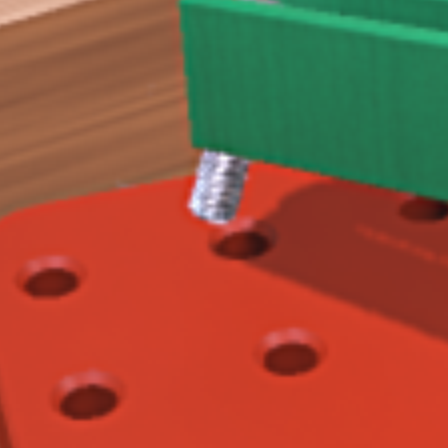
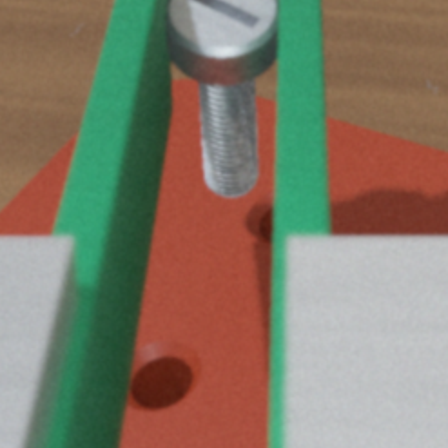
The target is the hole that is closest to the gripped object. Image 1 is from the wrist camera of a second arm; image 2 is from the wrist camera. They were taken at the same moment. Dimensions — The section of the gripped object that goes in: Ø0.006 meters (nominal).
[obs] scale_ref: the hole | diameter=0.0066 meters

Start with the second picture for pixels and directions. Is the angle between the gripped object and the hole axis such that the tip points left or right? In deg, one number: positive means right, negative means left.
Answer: -7.9
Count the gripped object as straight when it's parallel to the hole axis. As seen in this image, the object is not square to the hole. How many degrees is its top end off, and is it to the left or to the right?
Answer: 7.9 degrees, to the right
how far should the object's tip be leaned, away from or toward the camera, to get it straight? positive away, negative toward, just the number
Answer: -13.1°
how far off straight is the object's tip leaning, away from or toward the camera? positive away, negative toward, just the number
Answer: +13.1°
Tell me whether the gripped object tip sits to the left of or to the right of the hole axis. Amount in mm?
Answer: left, 5 mm
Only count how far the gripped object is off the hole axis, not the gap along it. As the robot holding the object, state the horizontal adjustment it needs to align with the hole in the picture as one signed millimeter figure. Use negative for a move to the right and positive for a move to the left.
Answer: -5 mm
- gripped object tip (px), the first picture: (213, 210)
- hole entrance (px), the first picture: (242, 238)
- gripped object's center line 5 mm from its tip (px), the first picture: (221, 177)
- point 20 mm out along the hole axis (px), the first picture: (233, 105)
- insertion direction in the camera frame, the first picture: [-0.02, 0.85, 0.52]
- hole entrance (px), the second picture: (285, 215)
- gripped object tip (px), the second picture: (231, 176)
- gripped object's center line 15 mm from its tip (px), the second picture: (227, 91)
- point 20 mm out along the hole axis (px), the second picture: (249, 81)
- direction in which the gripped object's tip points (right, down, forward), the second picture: [0.00, 0.69, 0.72]
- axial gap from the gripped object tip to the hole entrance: 7 mm
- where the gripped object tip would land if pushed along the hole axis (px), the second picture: (245, 221)
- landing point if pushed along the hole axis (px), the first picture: (216, 256)
